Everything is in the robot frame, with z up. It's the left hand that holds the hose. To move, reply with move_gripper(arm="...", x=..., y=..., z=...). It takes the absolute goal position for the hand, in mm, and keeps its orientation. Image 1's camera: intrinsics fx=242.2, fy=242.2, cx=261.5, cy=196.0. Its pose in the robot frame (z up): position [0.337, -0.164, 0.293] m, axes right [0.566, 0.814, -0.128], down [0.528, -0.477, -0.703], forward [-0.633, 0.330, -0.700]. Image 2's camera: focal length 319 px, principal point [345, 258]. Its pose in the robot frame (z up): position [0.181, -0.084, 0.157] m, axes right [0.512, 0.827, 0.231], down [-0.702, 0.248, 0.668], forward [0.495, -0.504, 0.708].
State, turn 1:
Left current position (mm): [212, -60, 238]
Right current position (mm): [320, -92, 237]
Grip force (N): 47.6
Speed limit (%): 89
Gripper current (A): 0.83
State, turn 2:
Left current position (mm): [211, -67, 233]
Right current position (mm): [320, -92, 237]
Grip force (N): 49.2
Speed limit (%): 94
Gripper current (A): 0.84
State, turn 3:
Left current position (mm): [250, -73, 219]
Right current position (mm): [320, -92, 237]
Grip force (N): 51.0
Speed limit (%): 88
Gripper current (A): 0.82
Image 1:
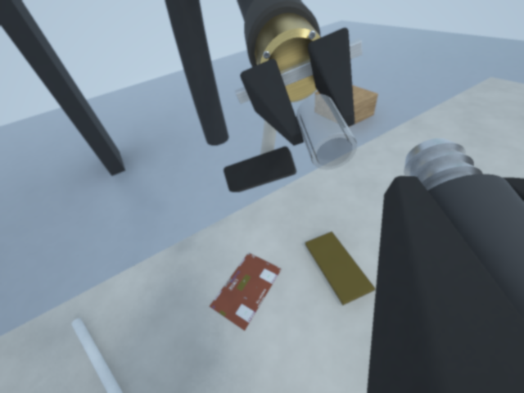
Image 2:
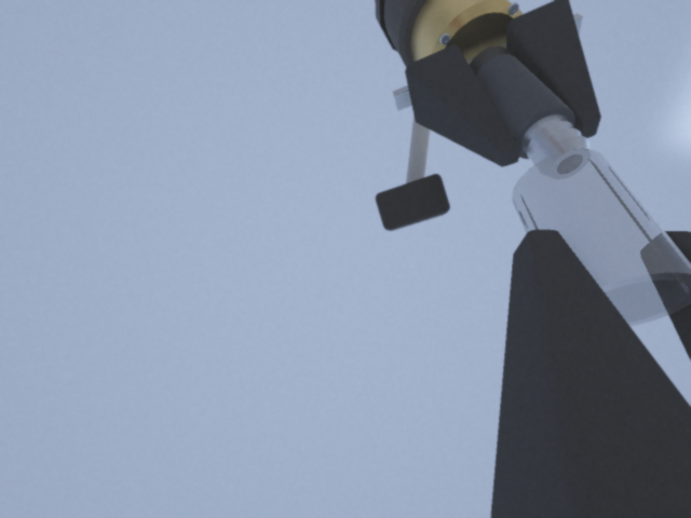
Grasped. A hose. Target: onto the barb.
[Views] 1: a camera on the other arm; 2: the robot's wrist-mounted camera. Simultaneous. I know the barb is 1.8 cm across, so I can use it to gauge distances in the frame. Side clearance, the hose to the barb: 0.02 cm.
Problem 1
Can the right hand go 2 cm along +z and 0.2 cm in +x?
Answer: move_gripper(arm="right", x=322, y=-92, z=257)
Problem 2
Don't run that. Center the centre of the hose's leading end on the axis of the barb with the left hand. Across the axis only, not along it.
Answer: move_gripper(arm="left", x=267, y=-55, z=241)
